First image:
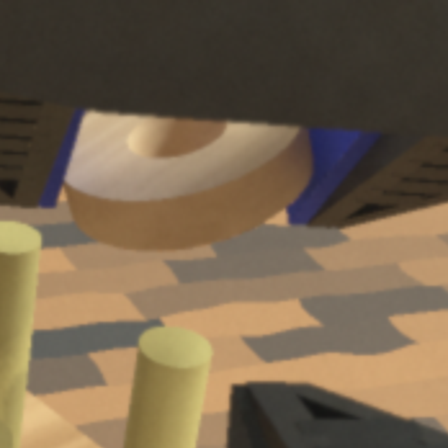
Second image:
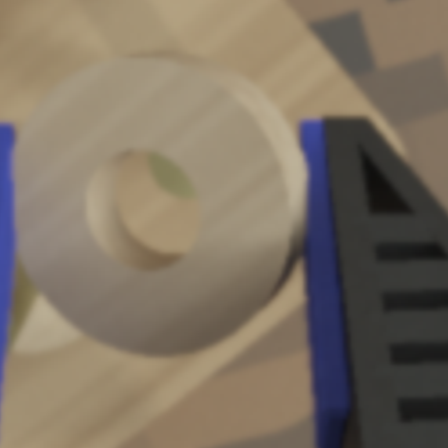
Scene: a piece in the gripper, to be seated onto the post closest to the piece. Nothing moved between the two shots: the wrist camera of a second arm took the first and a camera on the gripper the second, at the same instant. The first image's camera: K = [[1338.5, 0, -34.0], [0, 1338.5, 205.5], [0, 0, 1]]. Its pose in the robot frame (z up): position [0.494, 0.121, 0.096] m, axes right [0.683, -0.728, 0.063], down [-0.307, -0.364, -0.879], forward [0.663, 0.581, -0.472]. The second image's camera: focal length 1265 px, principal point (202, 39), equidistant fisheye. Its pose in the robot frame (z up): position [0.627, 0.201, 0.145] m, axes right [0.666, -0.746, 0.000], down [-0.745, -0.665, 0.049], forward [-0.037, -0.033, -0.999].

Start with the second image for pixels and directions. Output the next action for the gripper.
Tilt the piece's tail end 20° right, pivoting on its leading end. Shift the piece 1 mm right. Then slide it straight on.
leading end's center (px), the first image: (189, 182)
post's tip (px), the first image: (175, 346)
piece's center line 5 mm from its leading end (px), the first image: (180, 143)
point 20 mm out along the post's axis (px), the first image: (200, 197)
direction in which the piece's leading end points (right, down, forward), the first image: [0.29, 0.83, 0.47]
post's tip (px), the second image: (188, 160)
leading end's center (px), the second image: (169, 196)
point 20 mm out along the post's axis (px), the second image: (185, 190)
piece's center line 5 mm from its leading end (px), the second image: (148, 207)
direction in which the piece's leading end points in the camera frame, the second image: [0.35, -0.08, 0.94]
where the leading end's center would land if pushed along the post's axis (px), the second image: (174, 162)
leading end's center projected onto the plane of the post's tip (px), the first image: (163, 346)

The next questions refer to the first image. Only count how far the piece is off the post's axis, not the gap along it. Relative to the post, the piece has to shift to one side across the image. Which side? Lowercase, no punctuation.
right

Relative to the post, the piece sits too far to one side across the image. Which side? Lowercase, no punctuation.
left
